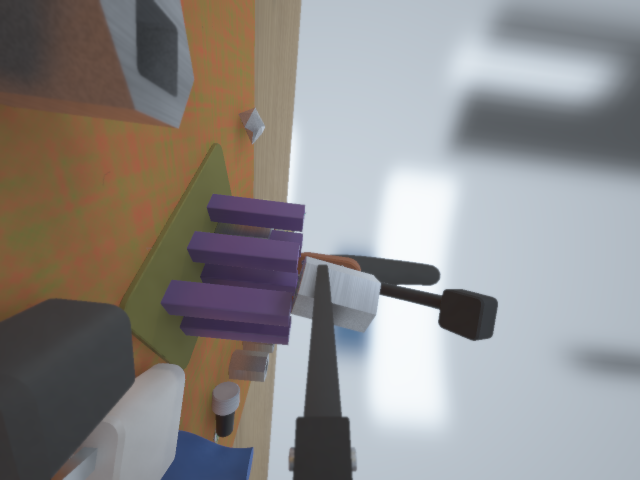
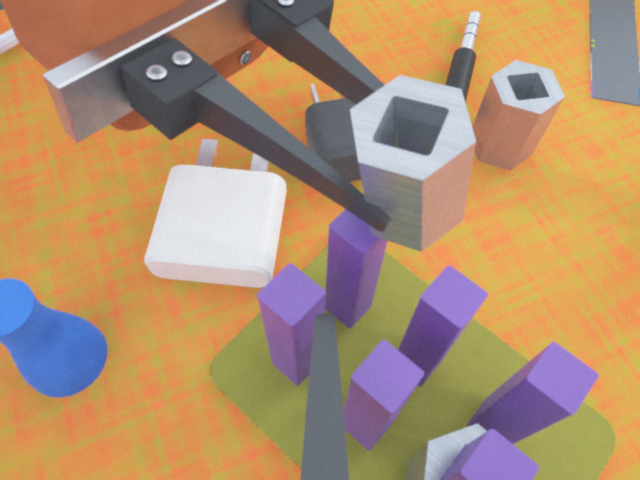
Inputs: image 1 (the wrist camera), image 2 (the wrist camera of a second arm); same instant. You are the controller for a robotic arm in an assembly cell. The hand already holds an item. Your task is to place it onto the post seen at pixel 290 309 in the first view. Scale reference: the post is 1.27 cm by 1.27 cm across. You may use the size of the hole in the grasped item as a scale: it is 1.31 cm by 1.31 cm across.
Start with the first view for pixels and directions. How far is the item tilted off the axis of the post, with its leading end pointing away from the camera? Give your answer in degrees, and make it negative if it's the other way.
-5.4
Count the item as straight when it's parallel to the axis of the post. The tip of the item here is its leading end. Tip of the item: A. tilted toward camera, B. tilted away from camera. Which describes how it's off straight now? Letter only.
A
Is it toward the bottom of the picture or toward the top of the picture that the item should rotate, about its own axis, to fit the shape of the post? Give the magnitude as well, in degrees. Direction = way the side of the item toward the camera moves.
up, 17.3°
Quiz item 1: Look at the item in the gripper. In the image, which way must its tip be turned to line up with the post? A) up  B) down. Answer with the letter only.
B
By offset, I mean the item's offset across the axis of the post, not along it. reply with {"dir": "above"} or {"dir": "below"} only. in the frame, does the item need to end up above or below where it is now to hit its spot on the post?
{"dir": "below"}
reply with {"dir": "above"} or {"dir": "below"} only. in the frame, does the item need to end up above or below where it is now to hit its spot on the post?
{"dir": "below"}
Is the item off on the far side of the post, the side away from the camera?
No
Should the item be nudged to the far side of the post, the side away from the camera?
Yes
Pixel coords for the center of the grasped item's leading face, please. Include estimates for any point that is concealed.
(298, 283)
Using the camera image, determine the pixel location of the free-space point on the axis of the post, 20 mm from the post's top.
(331, 313)
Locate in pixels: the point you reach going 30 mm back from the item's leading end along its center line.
(358, 300)
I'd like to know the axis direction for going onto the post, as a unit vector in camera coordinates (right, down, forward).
[-0.99, -0.11, -0.04]
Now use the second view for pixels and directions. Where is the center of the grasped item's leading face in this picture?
(411, 205)
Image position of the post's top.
(360, 224)
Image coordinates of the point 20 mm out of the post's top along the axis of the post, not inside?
(366, 181)
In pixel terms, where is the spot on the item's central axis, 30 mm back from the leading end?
(410, 139)
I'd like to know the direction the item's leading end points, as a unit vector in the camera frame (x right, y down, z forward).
[0.15, 0.43, 0.89]
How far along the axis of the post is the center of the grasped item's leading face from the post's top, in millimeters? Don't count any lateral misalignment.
2.6 mm
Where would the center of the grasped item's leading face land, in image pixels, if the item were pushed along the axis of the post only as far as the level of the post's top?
(410, 210)
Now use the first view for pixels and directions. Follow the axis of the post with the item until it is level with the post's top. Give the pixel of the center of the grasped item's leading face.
(292, 283)
